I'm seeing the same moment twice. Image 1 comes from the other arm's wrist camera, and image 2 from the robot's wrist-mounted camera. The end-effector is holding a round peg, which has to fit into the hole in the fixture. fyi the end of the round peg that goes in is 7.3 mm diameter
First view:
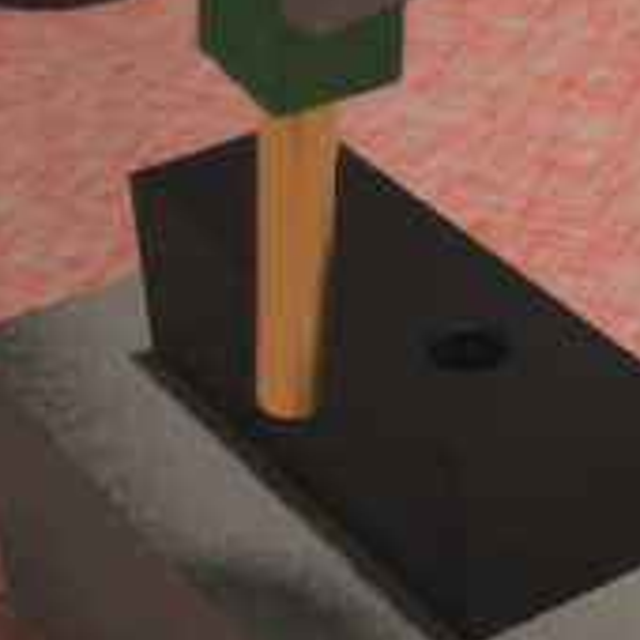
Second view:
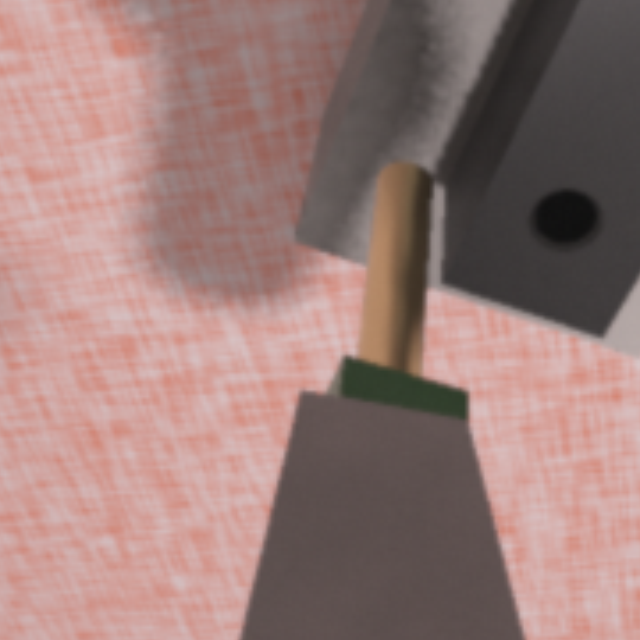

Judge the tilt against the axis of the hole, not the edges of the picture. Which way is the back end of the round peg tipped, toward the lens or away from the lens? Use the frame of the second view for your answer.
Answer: Away from the lens
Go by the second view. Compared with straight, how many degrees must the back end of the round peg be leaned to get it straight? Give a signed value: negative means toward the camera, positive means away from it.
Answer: -7°
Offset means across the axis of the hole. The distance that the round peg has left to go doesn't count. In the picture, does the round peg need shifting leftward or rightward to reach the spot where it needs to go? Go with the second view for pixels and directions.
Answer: It needs shifting rightward.
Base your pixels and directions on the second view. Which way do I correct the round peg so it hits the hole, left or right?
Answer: right
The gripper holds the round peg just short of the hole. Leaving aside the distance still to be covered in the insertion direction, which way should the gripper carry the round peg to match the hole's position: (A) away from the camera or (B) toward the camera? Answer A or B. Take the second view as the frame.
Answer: A
